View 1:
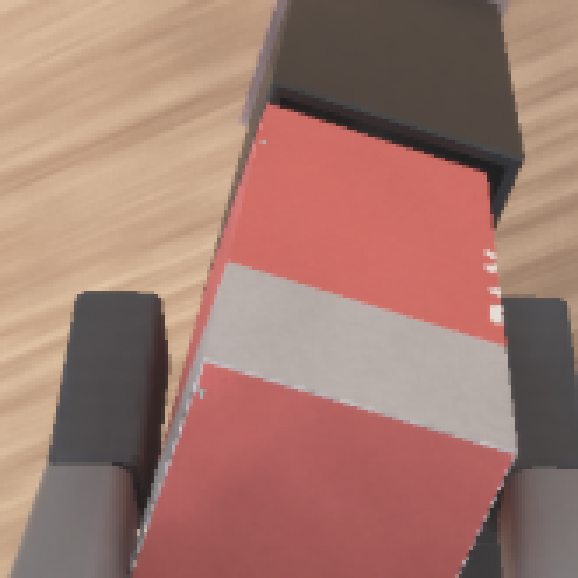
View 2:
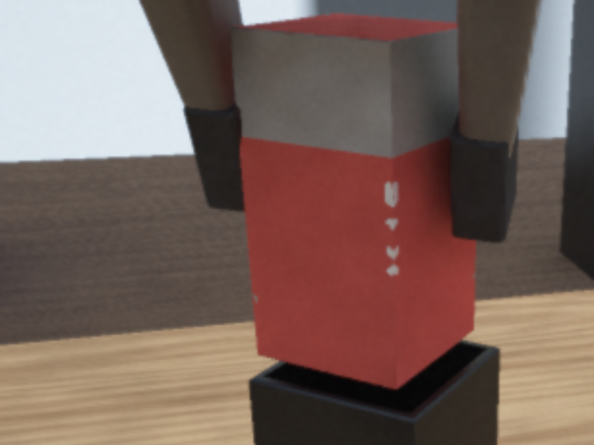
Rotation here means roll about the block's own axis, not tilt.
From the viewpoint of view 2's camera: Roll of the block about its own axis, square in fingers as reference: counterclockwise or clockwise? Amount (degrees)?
clockwise, 17 degrees
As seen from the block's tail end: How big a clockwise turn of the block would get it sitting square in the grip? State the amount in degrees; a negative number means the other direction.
-17
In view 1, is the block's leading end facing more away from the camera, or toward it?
away
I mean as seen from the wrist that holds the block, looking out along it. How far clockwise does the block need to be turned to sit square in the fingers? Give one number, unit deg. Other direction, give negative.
-17
